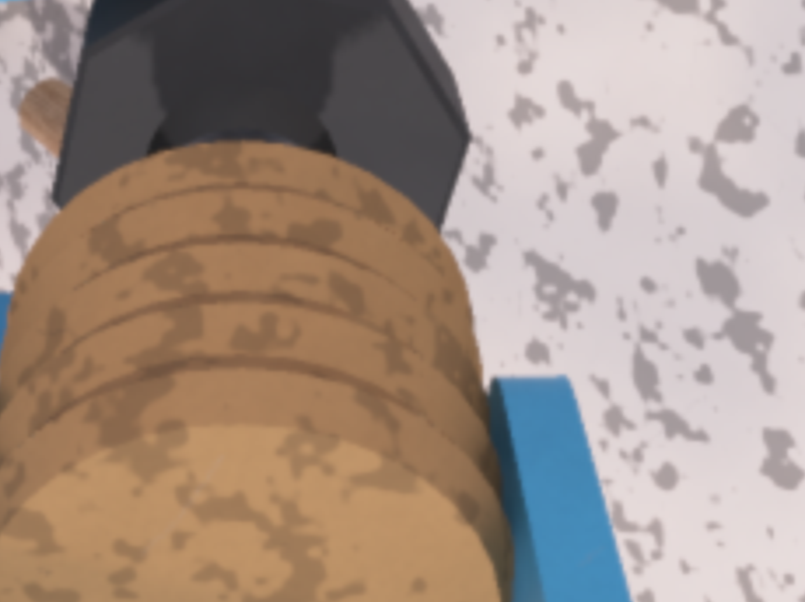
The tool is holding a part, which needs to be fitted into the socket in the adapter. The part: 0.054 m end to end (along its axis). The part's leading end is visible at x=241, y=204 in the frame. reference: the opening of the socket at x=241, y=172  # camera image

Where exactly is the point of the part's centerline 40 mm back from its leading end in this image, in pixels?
x=239, y=495
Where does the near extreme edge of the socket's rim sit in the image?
x=241, y=83
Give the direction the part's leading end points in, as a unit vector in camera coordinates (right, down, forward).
[-0.01, -0.64, 0.77]
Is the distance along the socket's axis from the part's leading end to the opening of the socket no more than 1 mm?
No
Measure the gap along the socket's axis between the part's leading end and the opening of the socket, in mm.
8.3 mm
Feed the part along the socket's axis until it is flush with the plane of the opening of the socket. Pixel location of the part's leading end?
x=241, y=164
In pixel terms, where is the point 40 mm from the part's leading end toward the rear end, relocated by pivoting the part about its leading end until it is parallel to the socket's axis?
x=241, y=463
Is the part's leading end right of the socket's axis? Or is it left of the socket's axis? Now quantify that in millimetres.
0.0 mm
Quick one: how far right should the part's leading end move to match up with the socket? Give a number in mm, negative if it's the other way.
0.0
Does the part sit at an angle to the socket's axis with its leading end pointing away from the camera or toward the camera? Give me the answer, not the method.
Toward
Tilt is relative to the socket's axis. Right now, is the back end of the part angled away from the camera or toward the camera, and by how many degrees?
Away from the camera, 4 degrees
